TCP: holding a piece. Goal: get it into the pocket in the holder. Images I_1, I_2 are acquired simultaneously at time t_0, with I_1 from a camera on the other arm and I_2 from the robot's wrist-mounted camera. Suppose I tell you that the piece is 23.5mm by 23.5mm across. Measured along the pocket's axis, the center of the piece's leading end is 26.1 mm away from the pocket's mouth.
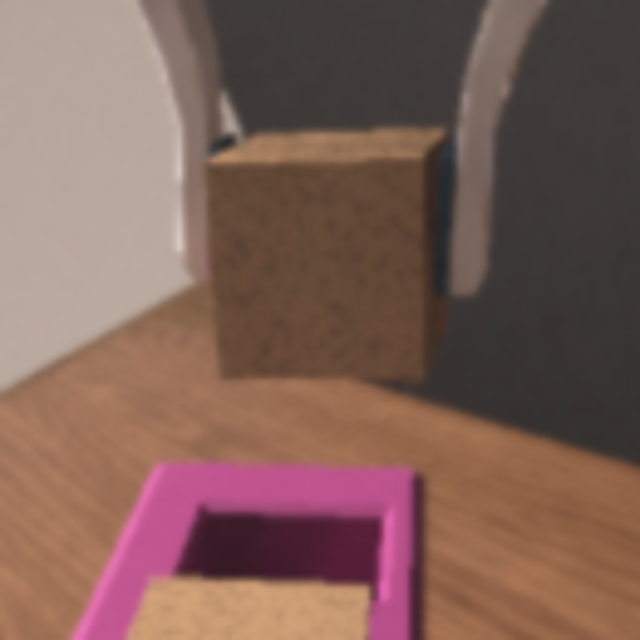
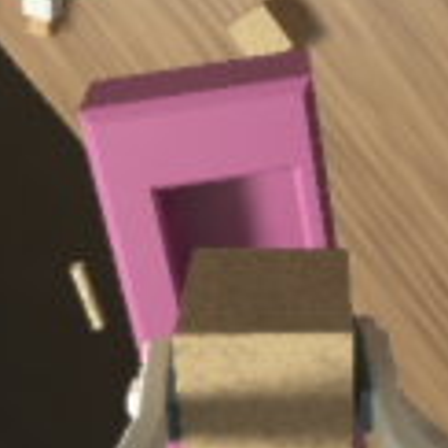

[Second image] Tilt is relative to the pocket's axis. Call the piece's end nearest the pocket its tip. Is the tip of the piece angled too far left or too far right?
Too far right
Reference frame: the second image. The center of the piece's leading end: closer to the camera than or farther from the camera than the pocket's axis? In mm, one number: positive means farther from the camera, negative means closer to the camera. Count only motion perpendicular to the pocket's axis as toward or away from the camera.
-1.8
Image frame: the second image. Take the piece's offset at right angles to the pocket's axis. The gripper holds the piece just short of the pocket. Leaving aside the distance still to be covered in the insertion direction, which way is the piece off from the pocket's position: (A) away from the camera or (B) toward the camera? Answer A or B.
B
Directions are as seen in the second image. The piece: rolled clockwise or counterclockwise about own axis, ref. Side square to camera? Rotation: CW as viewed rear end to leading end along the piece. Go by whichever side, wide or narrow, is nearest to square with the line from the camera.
Counterclockwise
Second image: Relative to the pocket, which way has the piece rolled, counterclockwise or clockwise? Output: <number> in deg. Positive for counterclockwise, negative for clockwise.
-7.2
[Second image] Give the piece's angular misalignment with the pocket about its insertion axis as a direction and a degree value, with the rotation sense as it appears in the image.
clockwise 7.2 deg
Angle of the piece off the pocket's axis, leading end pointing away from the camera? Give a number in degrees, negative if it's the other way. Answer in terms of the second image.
2.3
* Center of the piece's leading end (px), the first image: (339, 352)
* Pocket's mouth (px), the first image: (287, 546)
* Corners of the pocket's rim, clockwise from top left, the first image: (208, 503), (384, 509), (378, 595), (178, 587)
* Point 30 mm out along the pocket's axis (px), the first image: (285, 321)
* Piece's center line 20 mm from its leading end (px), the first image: (333, 181)
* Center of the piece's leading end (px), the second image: (272, 314)
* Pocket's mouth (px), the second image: (237, 241)
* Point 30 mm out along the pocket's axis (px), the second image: (232, 338)
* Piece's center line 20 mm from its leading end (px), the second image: (267, 392)
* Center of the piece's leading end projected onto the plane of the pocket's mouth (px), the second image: (271, 233)
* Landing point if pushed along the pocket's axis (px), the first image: (337, 545)
